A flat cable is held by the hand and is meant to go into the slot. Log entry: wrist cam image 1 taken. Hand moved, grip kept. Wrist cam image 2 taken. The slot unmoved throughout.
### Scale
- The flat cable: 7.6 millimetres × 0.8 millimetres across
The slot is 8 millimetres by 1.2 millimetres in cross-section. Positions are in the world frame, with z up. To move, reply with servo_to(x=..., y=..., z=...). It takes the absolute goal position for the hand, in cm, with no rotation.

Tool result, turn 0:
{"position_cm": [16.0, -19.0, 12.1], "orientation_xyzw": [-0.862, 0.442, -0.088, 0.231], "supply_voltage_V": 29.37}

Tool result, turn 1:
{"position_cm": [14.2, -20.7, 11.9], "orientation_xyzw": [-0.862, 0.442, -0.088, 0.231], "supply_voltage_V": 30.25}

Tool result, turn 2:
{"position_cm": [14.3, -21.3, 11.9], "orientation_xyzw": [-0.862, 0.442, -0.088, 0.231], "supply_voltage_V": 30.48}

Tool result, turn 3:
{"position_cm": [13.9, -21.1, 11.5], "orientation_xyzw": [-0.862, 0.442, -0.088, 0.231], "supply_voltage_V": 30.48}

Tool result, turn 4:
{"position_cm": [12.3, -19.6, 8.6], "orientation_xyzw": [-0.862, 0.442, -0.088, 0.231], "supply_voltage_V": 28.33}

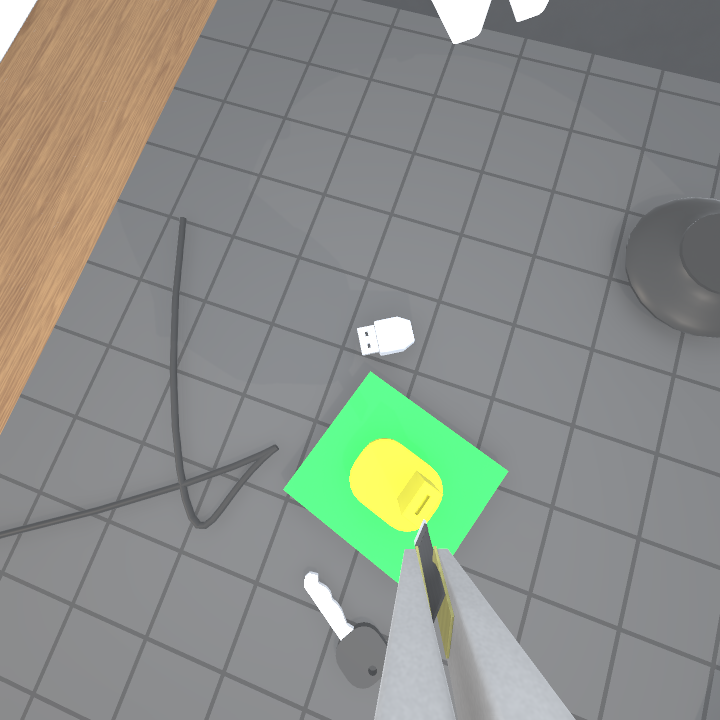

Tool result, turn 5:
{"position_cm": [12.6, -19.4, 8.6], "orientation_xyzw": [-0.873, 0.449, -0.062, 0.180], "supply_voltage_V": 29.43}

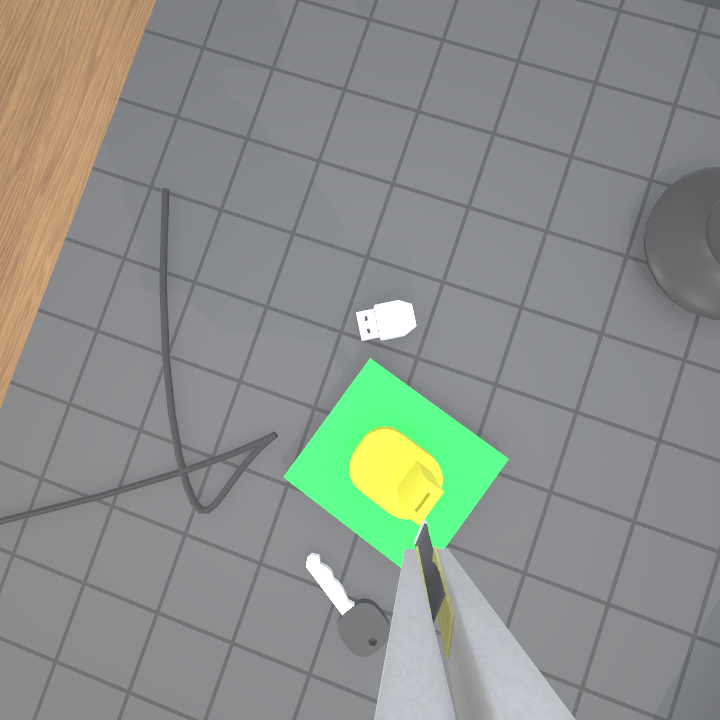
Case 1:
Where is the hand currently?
[12.6, -19.4, 8.6]
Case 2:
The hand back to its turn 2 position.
servo_to(x=14.3, y=-21.3, z=11.9)
